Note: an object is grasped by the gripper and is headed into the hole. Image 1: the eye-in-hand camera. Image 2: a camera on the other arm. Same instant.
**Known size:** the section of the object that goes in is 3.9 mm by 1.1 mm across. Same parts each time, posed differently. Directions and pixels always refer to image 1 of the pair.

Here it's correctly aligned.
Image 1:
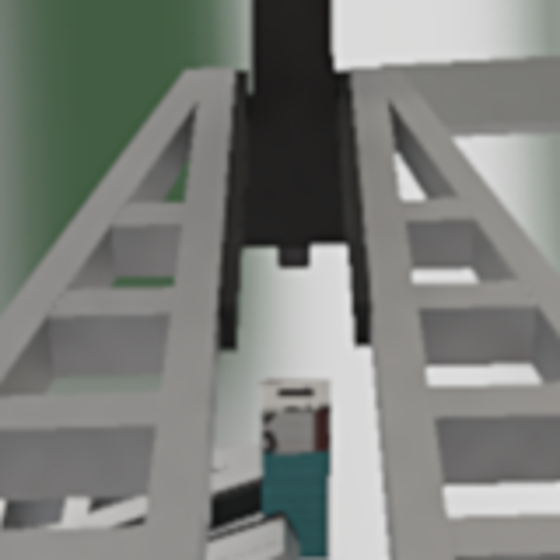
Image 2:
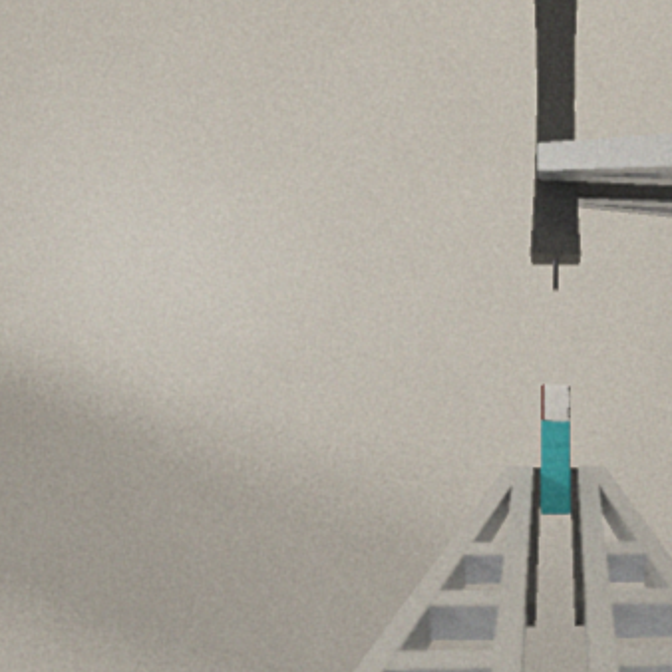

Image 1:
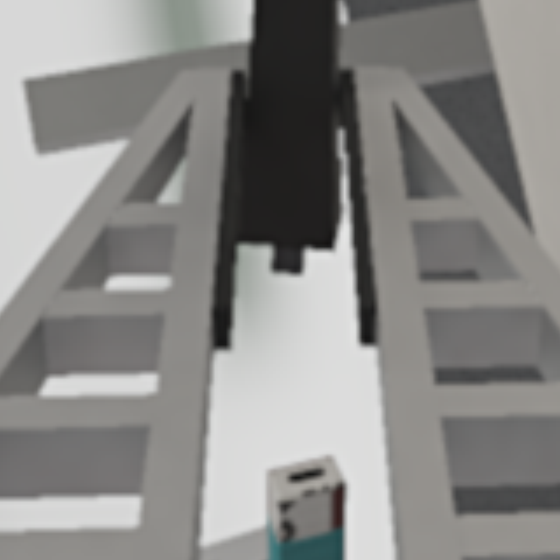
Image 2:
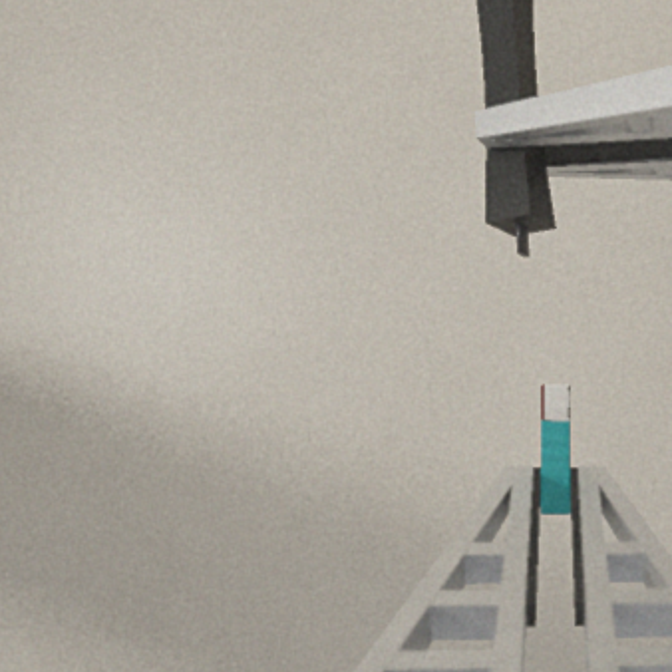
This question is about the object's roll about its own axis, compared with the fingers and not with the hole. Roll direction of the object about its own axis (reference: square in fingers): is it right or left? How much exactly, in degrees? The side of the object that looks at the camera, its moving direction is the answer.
Left, 7.8°

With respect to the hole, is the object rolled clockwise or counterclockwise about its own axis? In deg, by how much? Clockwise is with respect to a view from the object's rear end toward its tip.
Clockwise, 24.6°
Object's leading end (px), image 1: (287, 273)
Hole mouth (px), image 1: (306, 475)
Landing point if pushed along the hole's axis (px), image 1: (289, 441)
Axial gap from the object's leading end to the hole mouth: 23.8 mm

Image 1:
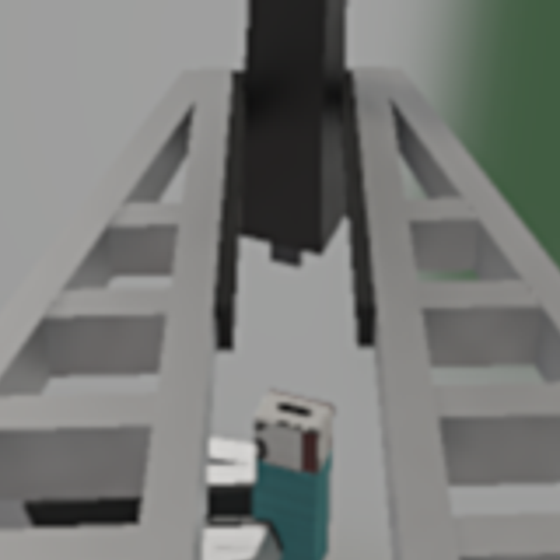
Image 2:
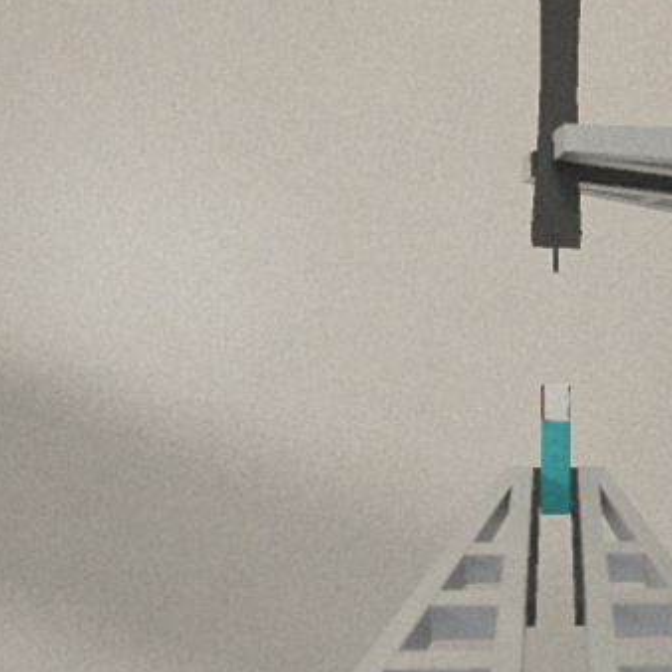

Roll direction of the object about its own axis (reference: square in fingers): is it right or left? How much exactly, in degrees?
Left, 20.6°

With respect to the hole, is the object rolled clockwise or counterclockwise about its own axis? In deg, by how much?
Counterclockwise, 0.2°
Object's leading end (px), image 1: (286, 262)
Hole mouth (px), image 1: (294, 409)
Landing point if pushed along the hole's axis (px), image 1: (284, 407)
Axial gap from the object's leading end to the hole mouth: 20.8 mm

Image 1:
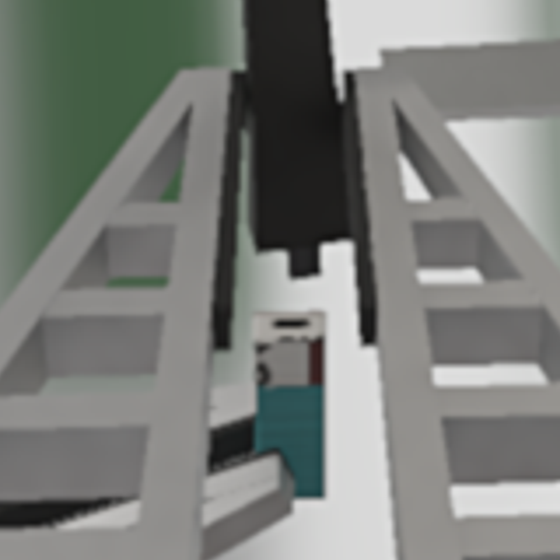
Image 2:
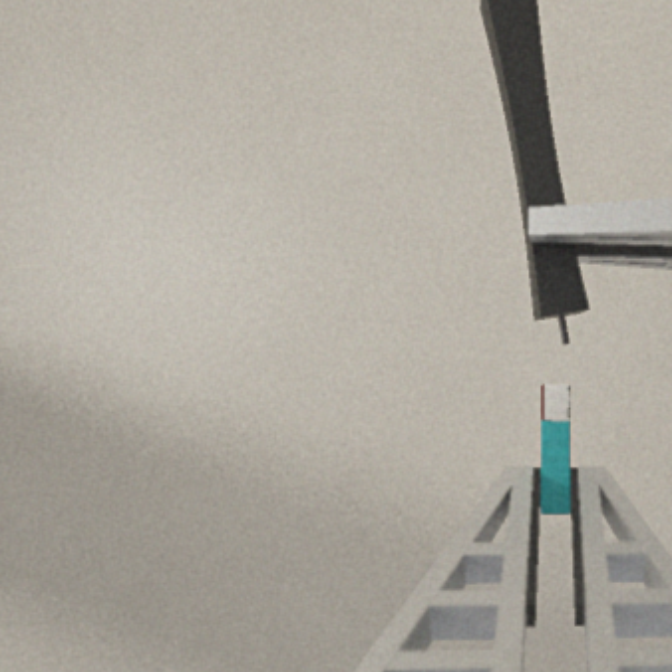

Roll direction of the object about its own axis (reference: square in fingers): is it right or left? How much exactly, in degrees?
Right, 7.8°

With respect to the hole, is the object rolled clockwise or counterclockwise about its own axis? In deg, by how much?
Counterclockwise, 8.1°
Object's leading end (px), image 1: (305, 277)
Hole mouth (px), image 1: (290, 323)
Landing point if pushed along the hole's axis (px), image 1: (306, 334)
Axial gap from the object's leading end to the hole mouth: 7.6 mm

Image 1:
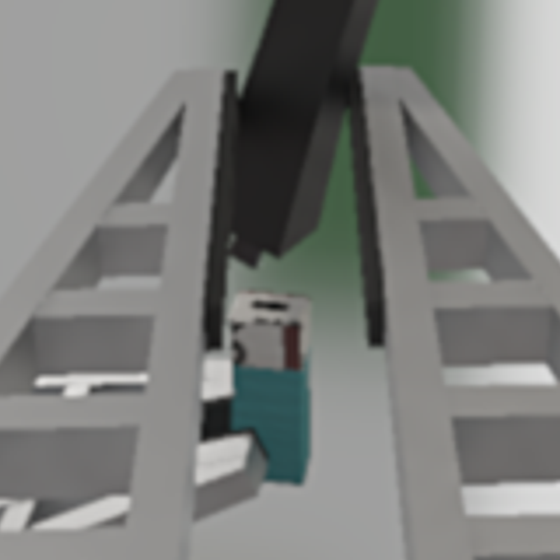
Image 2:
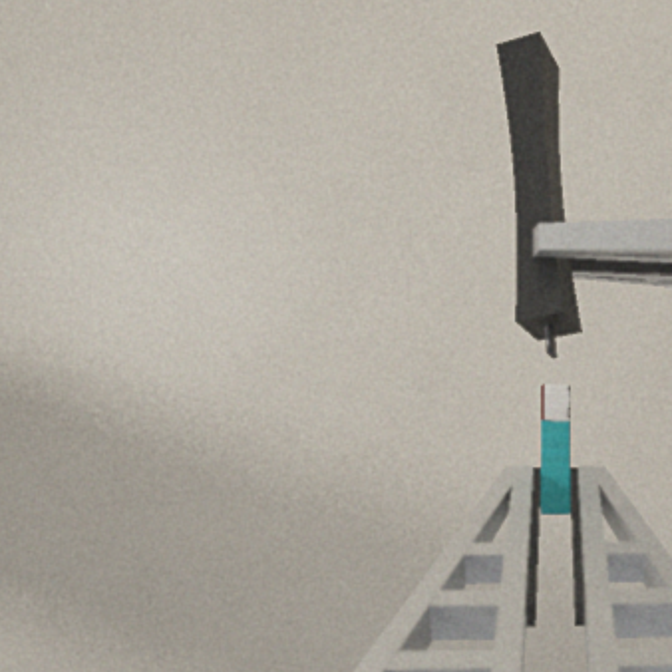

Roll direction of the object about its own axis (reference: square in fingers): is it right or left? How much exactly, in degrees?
Left, 29.9°

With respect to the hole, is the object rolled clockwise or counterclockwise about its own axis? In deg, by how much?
Clockwise, 19.3°
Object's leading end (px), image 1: (242, 261)
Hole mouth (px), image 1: (269, 305)
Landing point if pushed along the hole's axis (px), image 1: (244, 299)
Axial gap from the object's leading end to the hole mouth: 5.3 mm
